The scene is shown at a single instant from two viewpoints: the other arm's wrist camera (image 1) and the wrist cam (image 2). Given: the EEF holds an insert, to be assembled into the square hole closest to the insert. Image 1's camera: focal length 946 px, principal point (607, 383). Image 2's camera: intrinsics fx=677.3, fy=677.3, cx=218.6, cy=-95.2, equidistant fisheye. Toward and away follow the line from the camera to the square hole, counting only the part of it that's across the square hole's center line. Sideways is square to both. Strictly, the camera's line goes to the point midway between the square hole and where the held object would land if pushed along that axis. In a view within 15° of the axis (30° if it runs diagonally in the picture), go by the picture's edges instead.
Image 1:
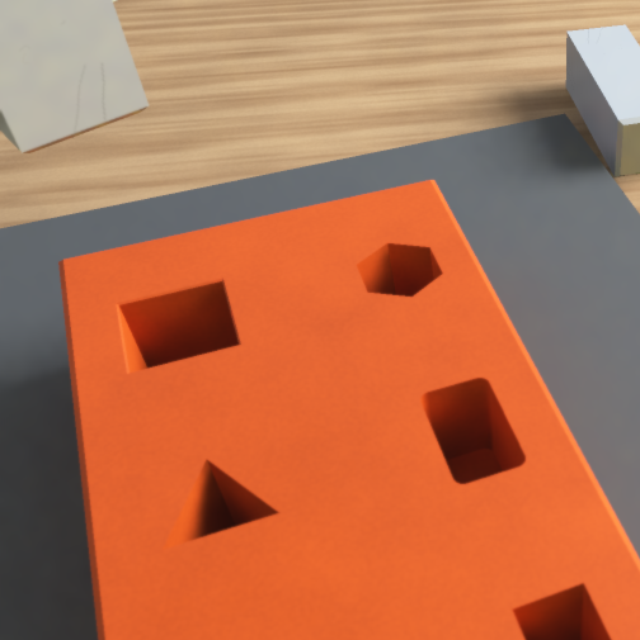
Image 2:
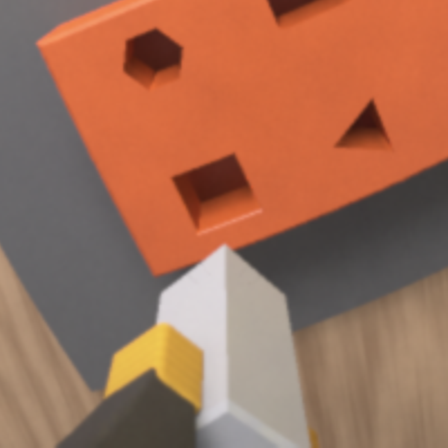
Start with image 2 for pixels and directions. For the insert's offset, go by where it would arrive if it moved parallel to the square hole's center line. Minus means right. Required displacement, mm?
1.5 mm

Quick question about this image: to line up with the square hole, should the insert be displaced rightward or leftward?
It should be displaced leftward.

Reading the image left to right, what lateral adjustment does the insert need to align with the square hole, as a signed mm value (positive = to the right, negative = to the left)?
-1.5 mm

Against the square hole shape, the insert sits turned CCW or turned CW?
CCW

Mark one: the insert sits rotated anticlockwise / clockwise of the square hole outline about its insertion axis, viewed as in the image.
anticlockwise

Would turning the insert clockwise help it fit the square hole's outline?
Yes.

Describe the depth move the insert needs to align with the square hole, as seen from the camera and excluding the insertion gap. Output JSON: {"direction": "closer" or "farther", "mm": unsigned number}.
{"direction": "closer", "mm": 3.2}

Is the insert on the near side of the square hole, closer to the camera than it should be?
No

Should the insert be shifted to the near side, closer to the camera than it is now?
Yes
